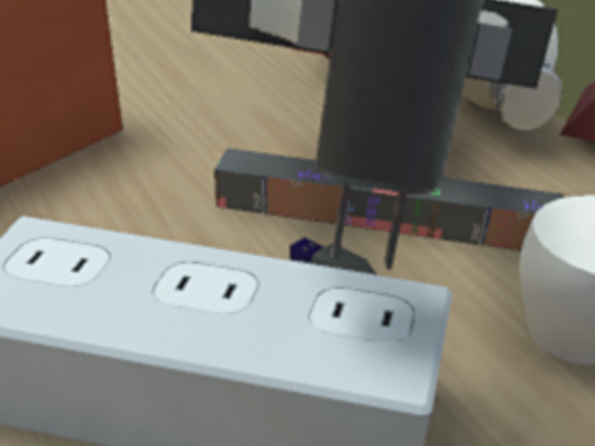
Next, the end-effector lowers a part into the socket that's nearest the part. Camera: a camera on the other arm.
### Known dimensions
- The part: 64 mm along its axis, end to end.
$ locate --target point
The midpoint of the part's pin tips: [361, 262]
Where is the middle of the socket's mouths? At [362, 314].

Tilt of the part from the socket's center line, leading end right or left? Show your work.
Leading end at [361, 262]
50 mm back along its center line: [405, 18]
If it were straight, that would be at [386, 27]
The difference has a component of 18.0 px right
At about 5.14 px/mm, that's 18.0 / 5.14 = 3.5 mm
Its upper end leans asin(3.5 / 50) = 4° that way, so its leading end points left
So: Left
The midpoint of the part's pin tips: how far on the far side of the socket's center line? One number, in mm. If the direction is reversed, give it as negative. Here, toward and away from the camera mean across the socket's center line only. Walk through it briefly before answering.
Leading end at [361, 262], socket at [362, 314]
Gap along the axis ≈ 16.0 mm
Pushed straight in, it lands at [355, 318]
Its miss has a component of 4.7 px toward the camera
Scale that way ≈ 2.33 px/mm
Offset = 4.7 / 2.33 = 2.0 mm
So: -2.0
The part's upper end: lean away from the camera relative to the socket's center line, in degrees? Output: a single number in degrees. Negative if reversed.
15
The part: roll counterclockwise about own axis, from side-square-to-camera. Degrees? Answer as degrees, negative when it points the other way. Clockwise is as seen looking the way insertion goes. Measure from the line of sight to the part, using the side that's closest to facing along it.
5
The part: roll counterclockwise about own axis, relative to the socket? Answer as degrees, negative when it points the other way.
11
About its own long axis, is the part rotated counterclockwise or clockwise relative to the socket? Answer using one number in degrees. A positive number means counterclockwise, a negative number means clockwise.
11
